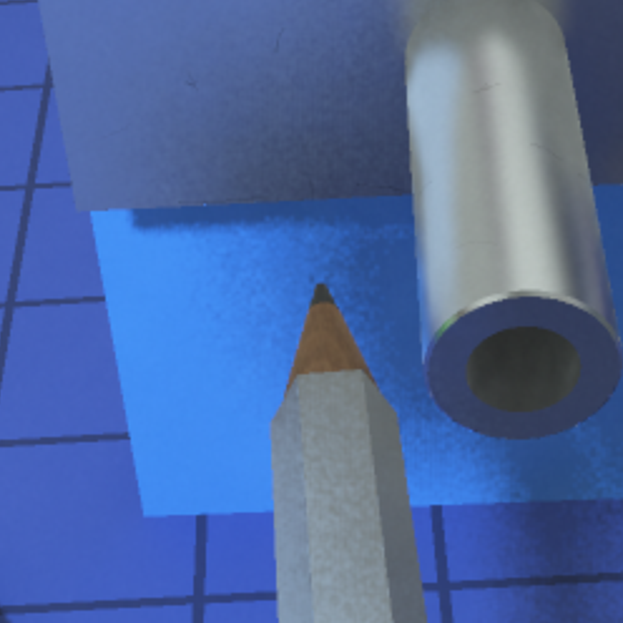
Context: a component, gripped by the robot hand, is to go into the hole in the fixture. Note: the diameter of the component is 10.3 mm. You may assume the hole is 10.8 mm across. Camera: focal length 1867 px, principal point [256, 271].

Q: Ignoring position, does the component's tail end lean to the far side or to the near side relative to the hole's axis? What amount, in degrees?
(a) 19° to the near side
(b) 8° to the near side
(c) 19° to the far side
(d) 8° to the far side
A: b

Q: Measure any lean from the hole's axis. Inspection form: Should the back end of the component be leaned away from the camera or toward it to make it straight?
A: The back end should be leaned 8° away from the camera.

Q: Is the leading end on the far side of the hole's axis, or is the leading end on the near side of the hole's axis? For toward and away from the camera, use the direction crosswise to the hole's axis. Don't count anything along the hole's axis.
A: Near side

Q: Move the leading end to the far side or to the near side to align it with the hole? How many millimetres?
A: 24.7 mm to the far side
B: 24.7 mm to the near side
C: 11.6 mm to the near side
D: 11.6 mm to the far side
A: D

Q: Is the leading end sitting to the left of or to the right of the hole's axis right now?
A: Left

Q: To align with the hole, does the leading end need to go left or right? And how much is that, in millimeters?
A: Right, 18.1 mm
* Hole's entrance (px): [523, 370]
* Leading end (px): [321, 287]
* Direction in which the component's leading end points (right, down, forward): [-0.02, -0.50, 0.87]

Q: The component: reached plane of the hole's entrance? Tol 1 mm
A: Yes
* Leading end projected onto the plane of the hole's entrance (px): [321, 285]
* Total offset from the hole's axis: 21.5 mm
